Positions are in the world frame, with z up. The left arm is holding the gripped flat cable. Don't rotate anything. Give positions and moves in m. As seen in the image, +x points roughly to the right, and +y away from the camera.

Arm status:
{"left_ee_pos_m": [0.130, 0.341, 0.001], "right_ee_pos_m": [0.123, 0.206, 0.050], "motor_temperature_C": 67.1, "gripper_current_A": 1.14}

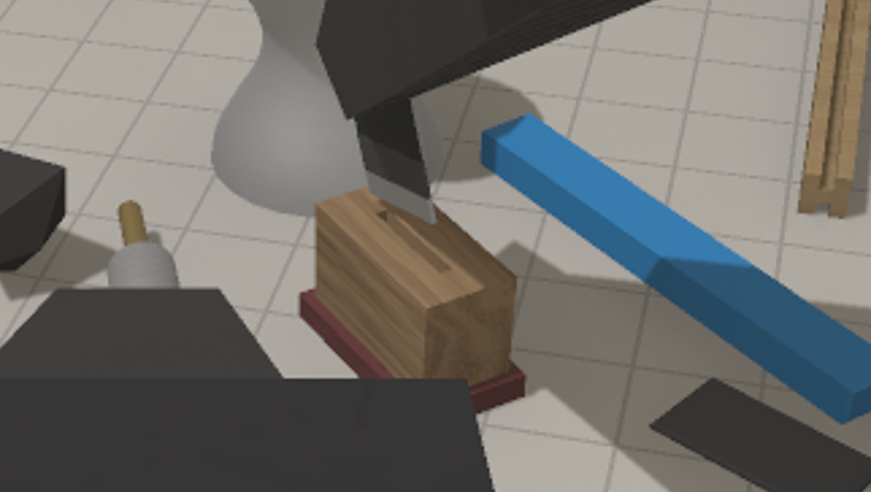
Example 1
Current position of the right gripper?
[0.123, 0.206, 0.050]

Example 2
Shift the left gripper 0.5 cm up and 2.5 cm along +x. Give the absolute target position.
[0.155, 0.341, 0.006]

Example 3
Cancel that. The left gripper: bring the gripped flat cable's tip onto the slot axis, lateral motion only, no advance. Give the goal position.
[0.132, 0.338, 0.001]
